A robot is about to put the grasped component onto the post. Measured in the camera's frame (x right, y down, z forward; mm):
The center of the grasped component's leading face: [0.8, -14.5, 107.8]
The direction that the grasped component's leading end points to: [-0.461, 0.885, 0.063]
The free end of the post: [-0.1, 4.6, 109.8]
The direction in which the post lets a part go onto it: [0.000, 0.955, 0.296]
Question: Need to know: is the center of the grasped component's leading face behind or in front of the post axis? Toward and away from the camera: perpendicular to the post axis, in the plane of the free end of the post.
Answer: behind

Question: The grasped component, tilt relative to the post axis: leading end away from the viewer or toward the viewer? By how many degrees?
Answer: 13° toward

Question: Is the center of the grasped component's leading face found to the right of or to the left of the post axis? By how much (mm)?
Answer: 1 mm right

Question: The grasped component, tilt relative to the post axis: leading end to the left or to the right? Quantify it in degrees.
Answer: 27° left
